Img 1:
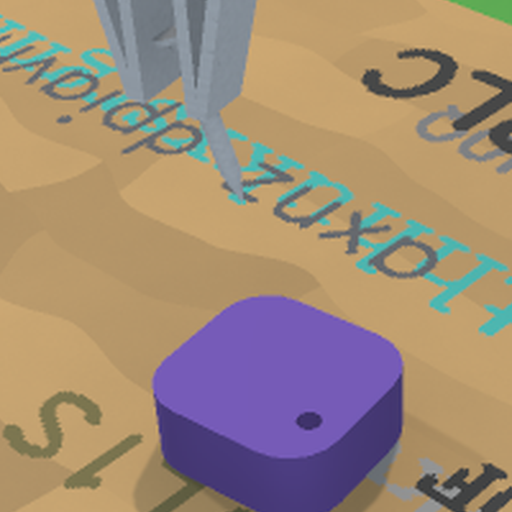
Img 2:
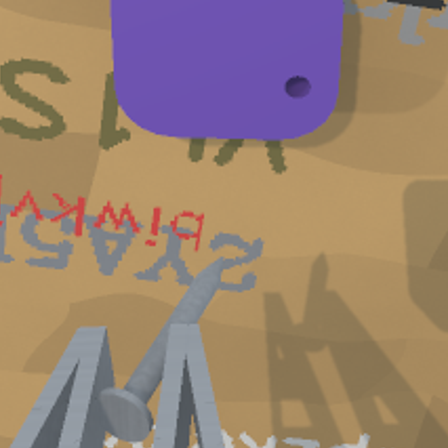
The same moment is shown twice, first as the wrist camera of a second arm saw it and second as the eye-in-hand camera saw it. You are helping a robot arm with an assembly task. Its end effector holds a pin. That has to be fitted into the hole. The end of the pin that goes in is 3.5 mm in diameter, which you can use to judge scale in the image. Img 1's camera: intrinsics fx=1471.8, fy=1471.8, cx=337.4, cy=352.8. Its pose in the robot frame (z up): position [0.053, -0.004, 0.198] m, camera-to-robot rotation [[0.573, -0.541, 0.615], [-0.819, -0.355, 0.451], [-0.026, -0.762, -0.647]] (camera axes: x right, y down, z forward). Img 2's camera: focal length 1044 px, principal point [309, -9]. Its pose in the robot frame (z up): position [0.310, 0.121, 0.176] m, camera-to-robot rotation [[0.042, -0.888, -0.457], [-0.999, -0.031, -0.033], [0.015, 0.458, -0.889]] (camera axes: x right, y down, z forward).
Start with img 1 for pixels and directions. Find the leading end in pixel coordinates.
[242, 199]

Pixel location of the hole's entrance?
[309, 420]

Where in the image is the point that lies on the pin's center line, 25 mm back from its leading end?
[186, 59]

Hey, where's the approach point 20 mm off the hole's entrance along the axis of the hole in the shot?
[304, 335]

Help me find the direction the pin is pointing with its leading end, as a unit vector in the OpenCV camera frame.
[0.32, 0.83, 0.45]

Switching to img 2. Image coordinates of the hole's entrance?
[297, 87]

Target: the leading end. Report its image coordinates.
[222, 257]

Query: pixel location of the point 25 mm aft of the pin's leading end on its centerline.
[140, 387]

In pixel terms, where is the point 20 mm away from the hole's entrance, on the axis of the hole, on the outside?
[298, 153]

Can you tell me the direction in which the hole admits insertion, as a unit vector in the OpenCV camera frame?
[-0.02, -0.46, 0.89]

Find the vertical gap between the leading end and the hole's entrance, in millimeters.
44.6 mm

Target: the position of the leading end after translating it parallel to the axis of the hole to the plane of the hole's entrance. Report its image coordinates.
[237, 89]

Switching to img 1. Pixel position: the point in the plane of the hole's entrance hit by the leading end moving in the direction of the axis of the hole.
[258, 400]

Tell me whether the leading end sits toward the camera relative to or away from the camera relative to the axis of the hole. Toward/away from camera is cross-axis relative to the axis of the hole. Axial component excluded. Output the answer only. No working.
away

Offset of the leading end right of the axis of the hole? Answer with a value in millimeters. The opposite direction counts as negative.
-8.9

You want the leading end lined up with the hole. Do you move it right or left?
right

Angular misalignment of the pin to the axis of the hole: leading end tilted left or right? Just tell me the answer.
right

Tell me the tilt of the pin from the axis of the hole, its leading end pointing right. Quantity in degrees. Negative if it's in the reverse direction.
+16

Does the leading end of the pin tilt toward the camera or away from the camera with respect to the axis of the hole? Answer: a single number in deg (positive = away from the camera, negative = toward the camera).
-13

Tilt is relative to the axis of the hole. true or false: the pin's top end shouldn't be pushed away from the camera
true
